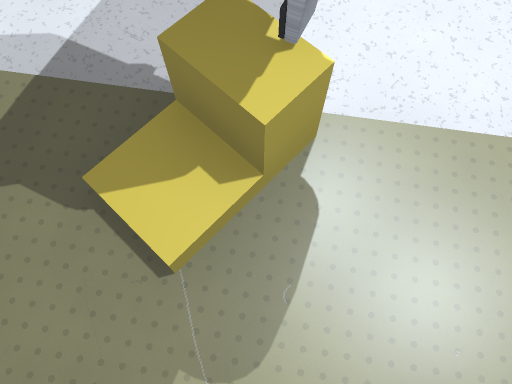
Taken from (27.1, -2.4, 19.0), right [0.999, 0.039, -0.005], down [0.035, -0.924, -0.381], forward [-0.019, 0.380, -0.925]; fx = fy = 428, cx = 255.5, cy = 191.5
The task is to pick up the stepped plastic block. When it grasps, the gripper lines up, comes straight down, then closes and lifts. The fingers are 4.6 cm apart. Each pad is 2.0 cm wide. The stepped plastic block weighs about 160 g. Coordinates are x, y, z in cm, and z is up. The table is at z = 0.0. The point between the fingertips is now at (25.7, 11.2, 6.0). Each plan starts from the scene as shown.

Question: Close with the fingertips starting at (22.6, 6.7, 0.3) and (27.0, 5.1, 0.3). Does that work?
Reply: No

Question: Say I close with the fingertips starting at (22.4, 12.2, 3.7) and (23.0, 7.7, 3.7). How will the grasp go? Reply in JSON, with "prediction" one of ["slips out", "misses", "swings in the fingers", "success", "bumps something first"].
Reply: {"prediction": "slips out"}
